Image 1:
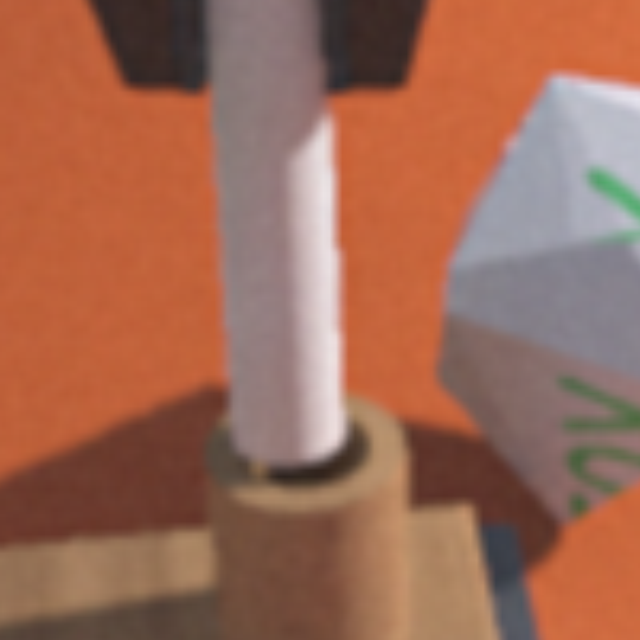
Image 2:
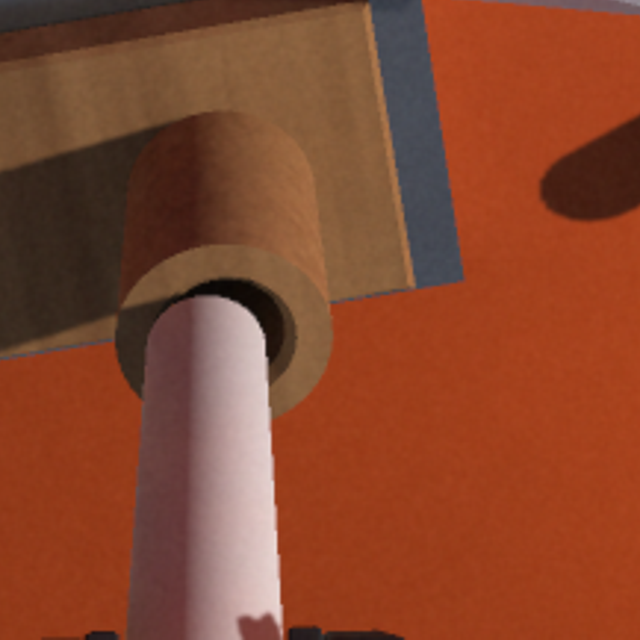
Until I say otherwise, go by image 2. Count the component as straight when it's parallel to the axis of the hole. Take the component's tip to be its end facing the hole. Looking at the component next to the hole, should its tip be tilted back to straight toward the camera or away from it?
Its tip should be tilted back toward the camera.
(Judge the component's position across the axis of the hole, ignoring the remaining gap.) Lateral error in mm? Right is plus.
-2 mm
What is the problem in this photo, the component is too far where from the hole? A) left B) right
A
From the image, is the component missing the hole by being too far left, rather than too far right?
Yes
